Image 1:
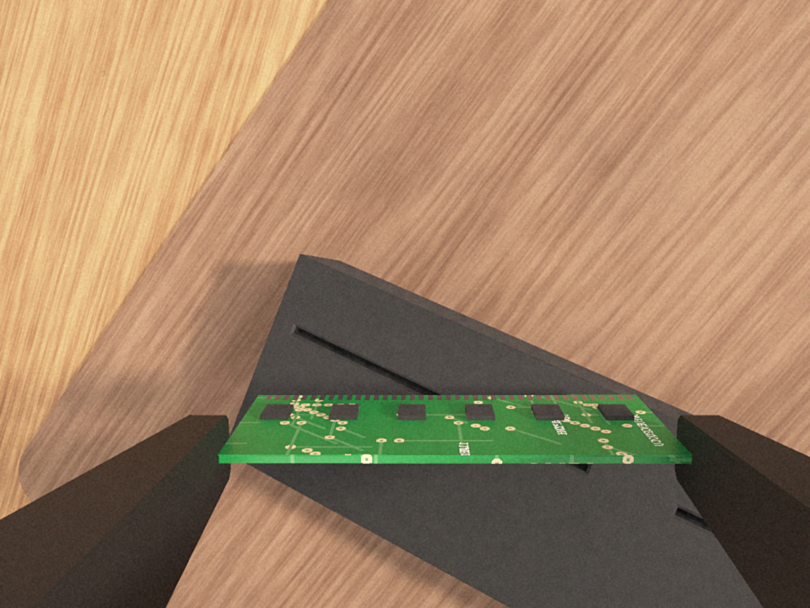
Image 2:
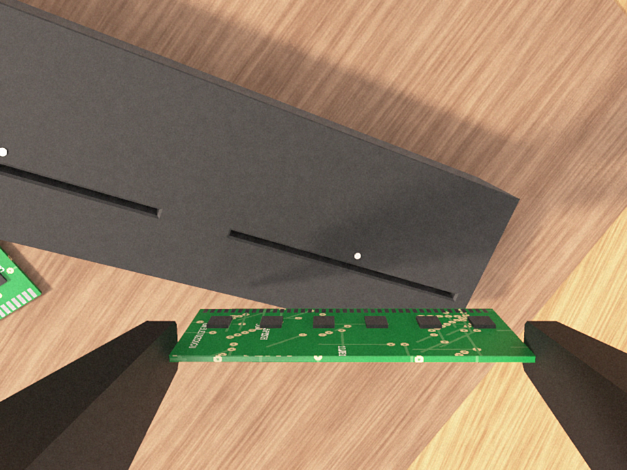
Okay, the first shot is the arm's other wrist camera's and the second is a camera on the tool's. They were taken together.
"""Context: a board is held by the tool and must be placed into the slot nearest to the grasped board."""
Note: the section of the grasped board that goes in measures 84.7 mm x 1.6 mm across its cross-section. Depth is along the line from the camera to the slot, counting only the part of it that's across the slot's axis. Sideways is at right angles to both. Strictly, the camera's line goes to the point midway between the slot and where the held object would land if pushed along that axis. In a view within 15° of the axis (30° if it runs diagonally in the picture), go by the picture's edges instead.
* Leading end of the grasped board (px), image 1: (446, 398)
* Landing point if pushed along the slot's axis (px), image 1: (470, 388)
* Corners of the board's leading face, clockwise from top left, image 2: (207, 308), (485, 308), (484, 313), (207, 313)
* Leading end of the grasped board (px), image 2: (345, 311)
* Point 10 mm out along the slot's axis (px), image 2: (362, 280)
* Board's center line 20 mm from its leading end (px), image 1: (450, 428)
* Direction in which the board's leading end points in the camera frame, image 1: [0.02, -0.18, 0.98]
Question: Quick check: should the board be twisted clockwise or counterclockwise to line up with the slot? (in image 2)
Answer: clockwise
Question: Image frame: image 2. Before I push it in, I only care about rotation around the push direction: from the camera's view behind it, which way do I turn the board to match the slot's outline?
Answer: Clockwise
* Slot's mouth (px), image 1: (431, 395)
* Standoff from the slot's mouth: 23.6 mm
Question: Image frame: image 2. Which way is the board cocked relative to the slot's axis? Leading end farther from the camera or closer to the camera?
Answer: Farther
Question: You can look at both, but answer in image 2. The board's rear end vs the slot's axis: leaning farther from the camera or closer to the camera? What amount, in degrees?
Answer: 19 degrees closer
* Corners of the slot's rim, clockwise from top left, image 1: (300, 328), (582, 462), (579, 469), (297, 335)
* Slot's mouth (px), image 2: (352, 267)
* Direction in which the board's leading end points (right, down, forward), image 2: [0.02, -0.18, 0.98]
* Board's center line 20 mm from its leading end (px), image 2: (348, 334)
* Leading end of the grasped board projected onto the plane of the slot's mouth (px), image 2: (322, 277)
